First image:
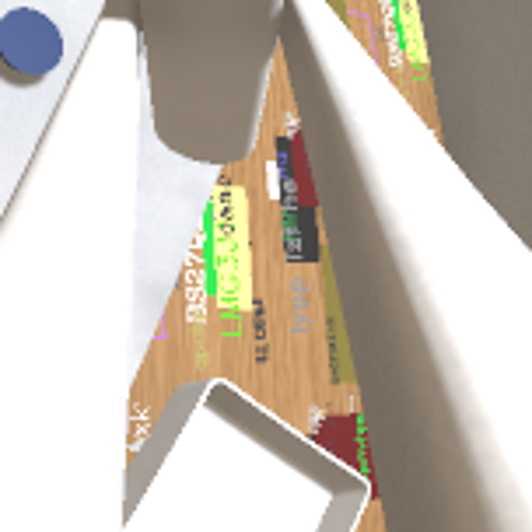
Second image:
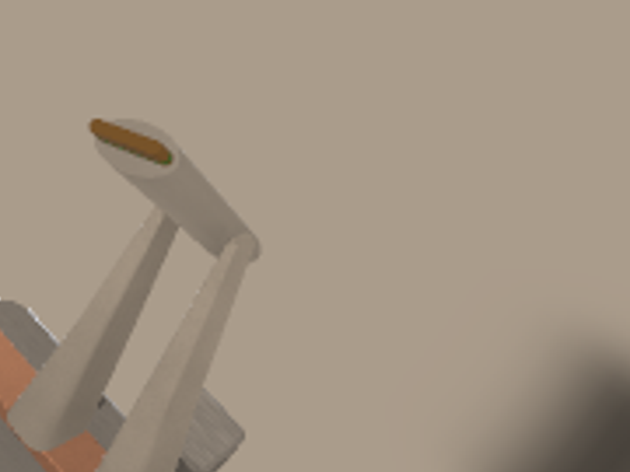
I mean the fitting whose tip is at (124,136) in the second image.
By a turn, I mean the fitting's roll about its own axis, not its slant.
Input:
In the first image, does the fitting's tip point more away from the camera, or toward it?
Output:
away
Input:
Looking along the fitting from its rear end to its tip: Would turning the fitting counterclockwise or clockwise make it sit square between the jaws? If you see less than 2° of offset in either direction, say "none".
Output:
counterclockwise
